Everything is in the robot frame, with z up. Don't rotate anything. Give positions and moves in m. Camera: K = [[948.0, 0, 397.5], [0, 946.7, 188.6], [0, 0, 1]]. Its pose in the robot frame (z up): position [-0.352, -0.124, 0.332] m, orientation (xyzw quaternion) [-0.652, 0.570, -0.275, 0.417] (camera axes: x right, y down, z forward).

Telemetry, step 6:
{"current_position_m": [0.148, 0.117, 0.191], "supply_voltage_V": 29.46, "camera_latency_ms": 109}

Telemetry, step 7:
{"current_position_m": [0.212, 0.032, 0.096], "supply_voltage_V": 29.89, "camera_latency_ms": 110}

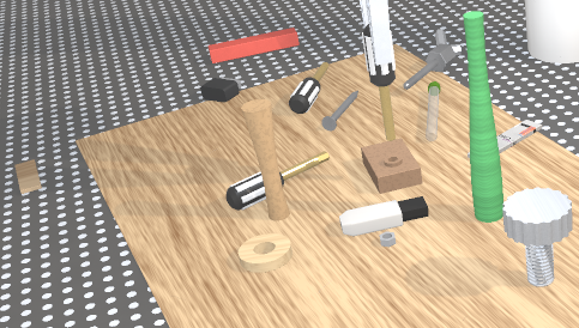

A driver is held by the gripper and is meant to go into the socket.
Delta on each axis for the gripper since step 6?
[0.064, -0.085, -0.095]

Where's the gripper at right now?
[0.212, 0.032, 0.096]
